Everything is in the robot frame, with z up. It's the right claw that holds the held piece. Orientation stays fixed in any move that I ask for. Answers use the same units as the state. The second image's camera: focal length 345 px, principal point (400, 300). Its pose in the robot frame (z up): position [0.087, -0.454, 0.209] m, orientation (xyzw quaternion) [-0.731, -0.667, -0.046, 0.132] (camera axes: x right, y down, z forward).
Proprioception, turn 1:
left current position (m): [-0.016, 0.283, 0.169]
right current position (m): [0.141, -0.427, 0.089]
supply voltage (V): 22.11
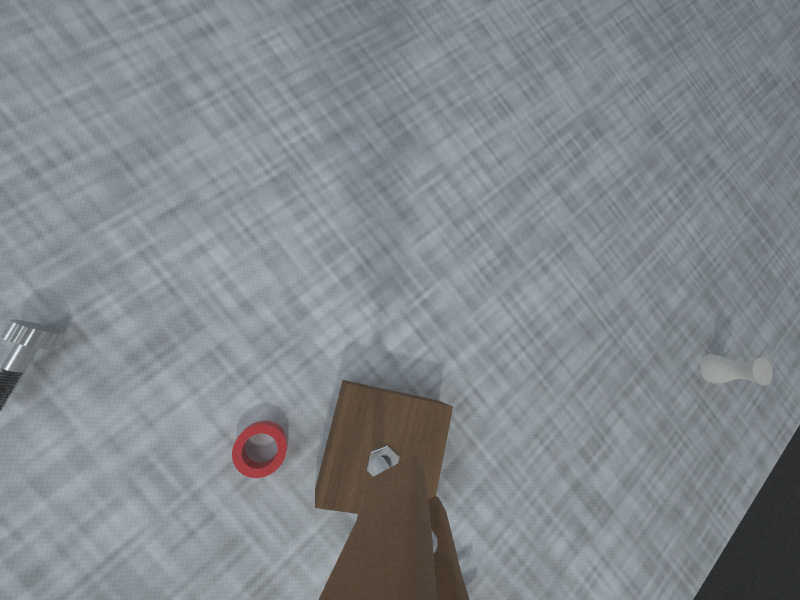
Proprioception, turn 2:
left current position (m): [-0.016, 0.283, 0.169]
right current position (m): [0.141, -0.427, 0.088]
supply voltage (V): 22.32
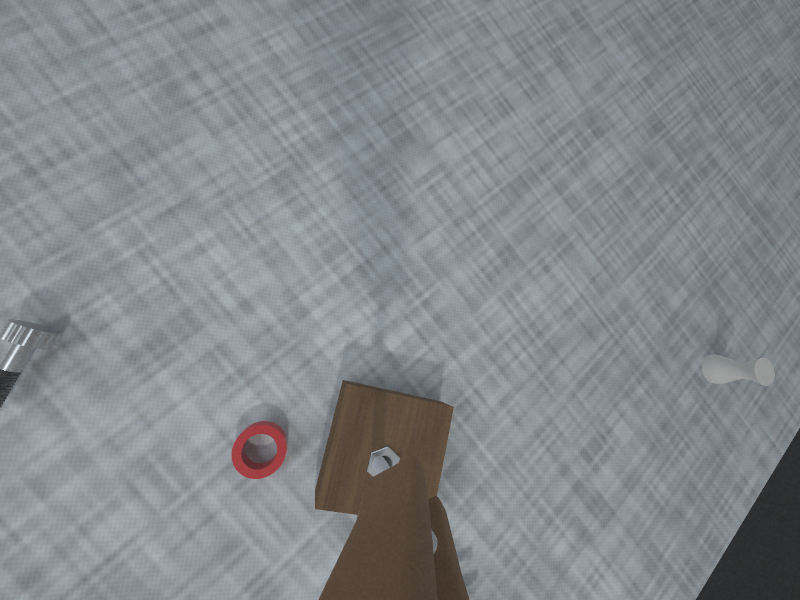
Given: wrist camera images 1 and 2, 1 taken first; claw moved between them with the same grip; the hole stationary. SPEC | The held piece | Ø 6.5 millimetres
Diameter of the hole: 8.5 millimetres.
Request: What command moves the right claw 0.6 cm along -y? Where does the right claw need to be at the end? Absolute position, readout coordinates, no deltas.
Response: [0.141, -0.433, 0.088]
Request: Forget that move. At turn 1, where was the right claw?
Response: [0.141, -0.427, 0.089]
